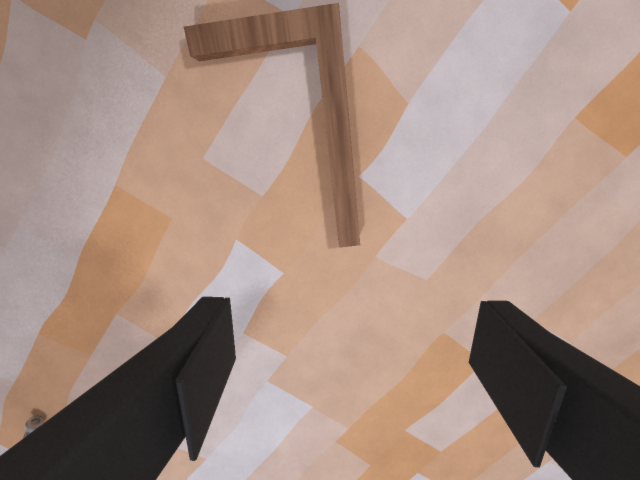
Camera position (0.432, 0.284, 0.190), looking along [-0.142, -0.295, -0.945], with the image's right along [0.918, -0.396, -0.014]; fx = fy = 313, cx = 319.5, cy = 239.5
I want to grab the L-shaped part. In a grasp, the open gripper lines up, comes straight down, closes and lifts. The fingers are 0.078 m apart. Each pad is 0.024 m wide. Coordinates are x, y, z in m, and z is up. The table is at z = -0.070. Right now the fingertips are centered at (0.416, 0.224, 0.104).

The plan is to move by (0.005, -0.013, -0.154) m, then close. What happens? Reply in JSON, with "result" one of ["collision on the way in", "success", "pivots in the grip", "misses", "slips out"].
{"result": "misses"}
